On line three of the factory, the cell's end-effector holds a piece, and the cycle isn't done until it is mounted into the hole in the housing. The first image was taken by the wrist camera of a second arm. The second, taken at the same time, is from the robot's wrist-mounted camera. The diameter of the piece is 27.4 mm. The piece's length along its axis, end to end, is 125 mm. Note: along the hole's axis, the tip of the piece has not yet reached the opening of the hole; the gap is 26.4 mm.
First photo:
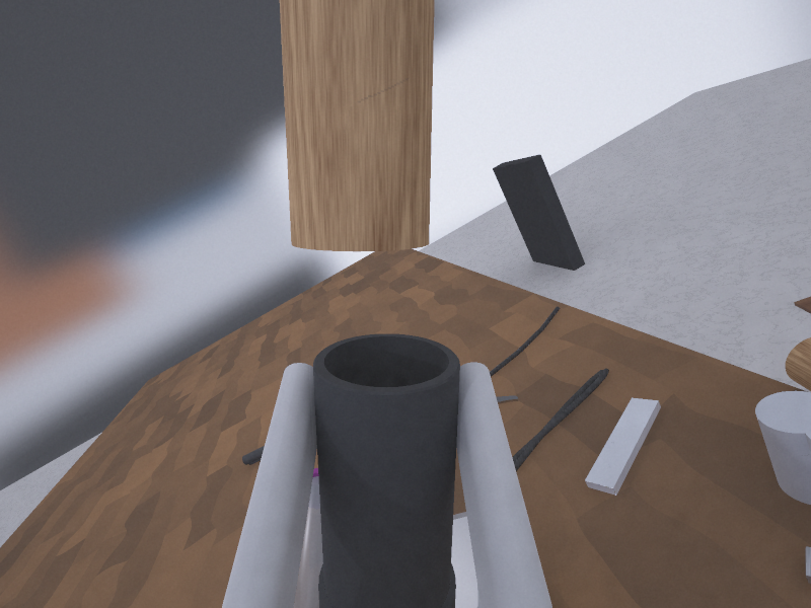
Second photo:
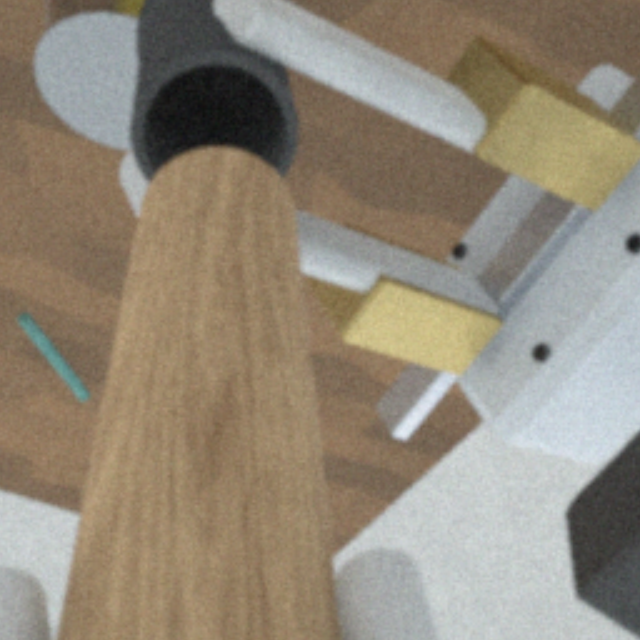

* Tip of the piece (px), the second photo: [217, 222]
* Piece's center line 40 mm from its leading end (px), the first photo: [358, 21]
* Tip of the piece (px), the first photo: [360, 242]
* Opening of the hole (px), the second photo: [214, 136]
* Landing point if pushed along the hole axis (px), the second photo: [214, 165]
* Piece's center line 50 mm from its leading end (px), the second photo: [211, 370]
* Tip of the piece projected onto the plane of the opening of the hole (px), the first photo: [363, 364]
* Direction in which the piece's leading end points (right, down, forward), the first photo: [0.00, 0.97, 0.23]
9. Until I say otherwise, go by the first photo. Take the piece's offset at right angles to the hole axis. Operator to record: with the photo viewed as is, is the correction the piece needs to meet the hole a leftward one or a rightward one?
Rightward
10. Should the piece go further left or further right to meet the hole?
right
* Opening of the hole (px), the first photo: [386, 358]
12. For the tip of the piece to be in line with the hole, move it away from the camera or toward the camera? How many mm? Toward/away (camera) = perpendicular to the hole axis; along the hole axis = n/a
Away, 3 mm
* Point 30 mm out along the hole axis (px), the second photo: [217, 199]
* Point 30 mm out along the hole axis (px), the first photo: [386, 223]
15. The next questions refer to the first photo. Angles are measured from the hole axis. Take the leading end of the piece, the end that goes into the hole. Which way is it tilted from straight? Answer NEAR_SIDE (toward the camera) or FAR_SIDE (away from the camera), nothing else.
NEAR_SIDE
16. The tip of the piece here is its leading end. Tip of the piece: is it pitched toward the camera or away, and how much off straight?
Toward, 3°
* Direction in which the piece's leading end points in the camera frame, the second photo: [0.03, -0.53, 0.85]
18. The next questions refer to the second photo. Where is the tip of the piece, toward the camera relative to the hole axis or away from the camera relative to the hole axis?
Away
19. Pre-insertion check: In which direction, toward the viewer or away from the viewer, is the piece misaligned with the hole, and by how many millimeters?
Away from the viewer, 6 mm
